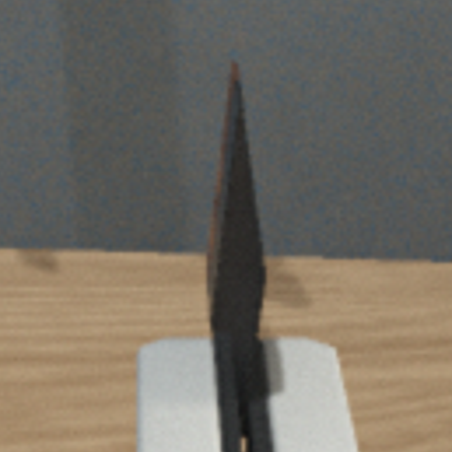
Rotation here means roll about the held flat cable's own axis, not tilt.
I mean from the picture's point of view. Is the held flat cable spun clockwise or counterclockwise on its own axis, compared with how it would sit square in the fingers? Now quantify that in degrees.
clockwise, 5°

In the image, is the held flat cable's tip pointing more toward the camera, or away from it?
away

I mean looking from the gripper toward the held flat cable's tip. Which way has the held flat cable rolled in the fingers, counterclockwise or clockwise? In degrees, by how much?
clockwise, 5°

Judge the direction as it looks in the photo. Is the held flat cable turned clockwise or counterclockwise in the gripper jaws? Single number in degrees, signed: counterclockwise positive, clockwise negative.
-5

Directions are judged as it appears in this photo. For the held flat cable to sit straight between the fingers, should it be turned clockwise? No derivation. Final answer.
no
